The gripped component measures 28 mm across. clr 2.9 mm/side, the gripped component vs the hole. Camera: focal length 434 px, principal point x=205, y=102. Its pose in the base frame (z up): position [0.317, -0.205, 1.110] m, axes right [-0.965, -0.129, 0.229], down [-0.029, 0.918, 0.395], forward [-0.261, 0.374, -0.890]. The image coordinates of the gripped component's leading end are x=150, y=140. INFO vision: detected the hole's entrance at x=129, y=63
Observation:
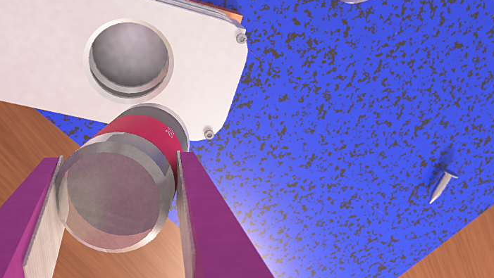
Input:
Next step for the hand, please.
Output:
Tilt the gripped component's rear end 11° right and 11° to the far side, pivoting on its leading end. Move the gripped component 8.9 mm left and 16.6 mm to the near side. Then slide it straight in.

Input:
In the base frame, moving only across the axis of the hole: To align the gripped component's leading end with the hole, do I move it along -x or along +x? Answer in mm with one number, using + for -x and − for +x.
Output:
-9.6

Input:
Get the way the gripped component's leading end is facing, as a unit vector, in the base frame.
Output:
[-0.30, 0.20, -0.93]

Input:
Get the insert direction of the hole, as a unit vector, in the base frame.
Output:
[-0.10, 0.02, -0.99]
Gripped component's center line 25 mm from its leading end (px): x=135, y=162
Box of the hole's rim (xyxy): [88, 23, 169, 100]
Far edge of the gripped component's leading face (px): x=148, y=172
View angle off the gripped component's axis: 18°
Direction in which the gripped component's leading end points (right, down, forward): [0.05, -0.18, 0.98]
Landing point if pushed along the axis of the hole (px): x=149, y=100
